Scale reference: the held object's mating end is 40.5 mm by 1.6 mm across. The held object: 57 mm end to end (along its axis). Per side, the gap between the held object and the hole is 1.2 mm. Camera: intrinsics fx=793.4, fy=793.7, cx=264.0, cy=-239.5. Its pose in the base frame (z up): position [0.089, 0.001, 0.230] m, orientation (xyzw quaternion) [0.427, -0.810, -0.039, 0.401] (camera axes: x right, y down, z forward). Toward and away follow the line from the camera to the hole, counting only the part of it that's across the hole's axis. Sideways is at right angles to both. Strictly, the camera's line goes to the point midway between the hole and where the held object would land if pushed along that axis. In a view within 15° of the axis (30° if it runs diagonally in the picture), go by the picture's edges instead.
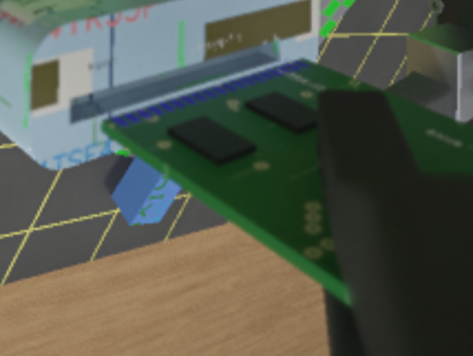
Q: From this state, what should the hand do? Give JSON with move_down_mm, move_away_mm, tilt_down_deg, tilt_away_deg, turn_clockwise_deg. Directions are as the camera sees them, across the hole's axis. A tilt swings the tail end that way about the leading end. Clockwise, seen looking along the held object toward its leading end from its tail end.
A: {"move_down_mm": 0.0, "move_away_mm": 0.0, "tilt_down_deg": 0, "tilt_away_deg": 0, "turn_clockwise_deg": 0}
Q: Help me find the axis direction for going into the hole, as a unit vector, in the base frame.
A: [-0.30, 0.27, -0.91]
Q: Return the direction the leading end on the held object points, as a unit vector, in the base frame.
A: [-0.30, 0.27, -0.91]
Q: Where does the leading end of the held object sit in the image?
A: [211, 90]
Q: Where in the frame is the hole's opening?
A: [186, 77]
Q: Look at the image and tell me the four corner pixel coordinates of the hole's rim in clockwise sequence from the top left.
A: [70, 98], [281, 39], [280, 60], [69, 124]
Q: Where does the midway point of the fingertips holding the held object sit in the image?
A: [351, 156]
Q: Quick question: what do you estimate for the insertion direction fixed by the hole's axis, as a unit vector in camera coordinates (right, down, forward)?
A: [-0.66, 0.00, 0.75]
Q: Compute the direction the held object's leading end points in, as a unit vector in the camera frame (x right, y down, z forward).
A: [-0.66, 0.00, 0.75]
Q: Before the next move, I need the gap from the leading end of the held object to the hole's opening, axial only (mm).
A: 6.8
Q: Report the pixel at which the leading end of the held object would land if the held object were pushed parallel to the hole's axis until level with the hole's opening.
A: [186, 77]
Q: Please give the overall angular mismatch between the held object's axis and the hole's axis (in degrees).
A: 0.0
